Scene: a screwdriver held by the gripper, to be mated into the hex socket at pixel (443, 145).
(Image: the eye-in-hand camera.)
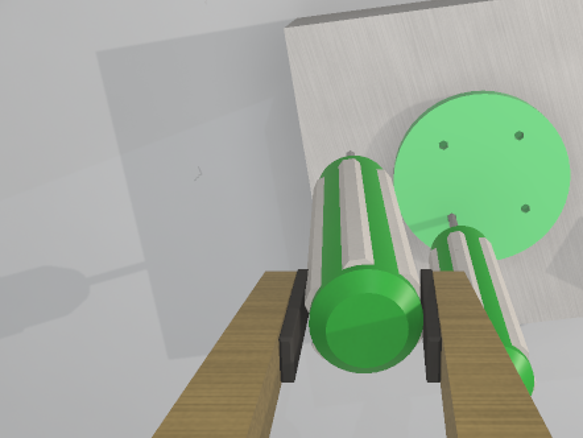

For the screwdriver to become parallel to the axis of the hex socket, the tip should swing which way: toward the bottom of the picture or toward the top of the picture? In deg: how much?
0.7 degrees up
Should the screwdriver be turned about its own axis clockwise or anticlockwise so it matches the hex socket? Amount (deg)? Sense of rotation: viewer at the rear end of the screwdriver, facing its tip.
Hard to tell from this view: probably between 10.0 degrees clockwise and 27.0 degrees anticlockwise. A closer look or another angle would help.
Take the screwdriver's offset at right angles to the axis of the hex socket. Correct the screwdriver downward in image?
Yes
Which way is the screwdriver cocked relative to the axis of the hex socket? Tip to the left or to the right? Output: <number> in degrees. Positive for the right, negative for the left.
-4.4
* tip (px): (350, 155)
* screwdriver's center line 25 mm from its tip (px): (352, 177)
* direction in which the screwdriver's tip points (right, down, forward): [-0.08, -0.24, 0.97]
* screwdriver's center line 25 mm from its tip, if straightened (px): (346, 178)
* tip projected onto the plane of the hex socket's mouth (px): (354, 131)
